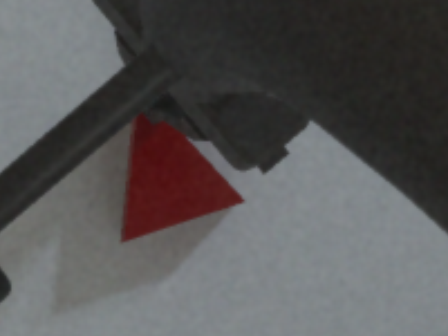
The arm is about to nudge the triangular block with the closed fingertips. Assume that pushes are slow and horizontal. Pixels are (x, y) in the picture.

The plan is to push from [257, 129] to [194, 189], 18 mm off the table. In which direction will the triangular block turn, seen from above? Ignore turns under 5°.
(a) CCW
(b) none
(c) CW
c
